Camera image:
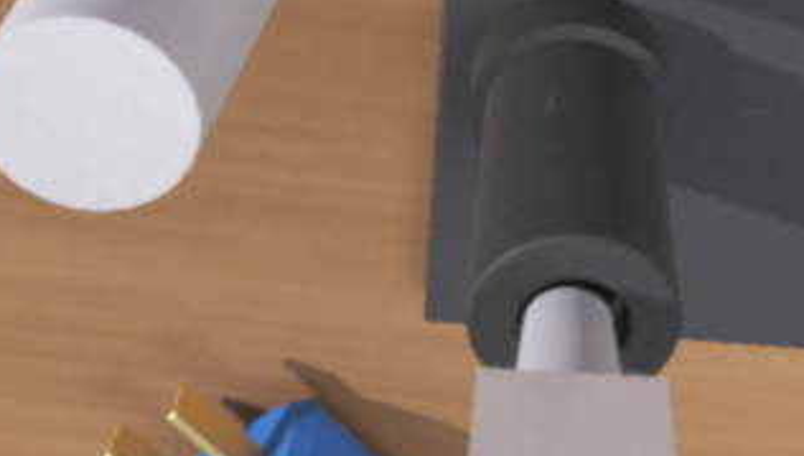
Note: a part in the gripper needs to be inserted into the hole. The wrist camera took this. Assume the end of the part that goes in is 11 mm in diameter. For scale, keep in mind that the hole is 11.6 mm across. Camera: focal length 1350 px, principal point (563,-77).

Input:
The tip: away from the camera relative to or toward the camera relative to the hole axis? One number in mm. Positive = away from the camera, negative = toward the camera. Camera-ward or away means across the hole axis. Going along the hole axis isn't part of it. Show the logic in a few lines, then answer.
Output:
Tip at (568,324), hole at (573,325)
Gap along the axis ≈ 1.7 mm
Pushed straight in, it lands at (568,311)
Its miss has a component of 13.6 px toward the camera
Scale that way ≈ 8.0 px/mm
Offset = 13.6 / 8.0 = 1.7 mm
So: -1.7
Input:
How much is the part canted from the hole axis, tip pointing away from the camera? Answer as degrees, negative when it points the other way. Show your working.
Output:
Tip at (568,324)
10 mm back along its center line: (568,398)
If it were straight, that would be at (568,401)
The difference has a component of 3.5 px toward the camera
At about 8.44 px/mm, that's 3.5 / 8.44 = 0.4 mm
Its back end leans asin(0.4 / 10) = 2° that way, so its tip points away from the camera
So: 2
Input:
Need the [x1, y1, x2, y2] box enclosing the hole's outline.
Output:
[515, 278, 632, 370]
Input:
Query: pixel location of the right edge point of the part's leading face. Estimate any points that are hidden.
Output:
(612,324)
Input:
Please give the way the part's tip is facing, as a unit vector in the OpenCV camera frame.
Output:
[0.00, -0.39, 0.92]
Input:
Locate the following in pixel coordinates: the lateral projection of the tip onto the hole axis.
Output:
(574,337)
